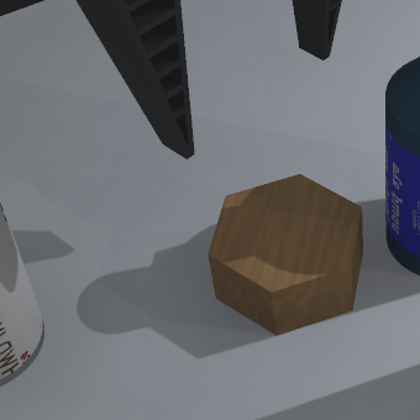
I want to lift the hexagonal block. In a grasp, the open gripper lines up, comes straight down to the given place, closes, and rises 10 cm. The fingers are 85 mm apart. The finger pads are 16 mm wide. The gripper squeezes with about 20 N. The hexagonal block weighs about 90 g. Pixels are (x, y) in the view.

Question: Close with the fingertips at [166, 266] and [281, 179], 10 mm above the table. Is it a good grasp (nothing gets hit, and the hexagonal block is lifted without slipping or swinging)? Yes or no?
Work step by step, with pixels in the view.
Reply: Way in: clear.
The fingers overlap it by 24 mm from their tips.
They only catch its edge, so the first finger pushes it aside.
Answer: No
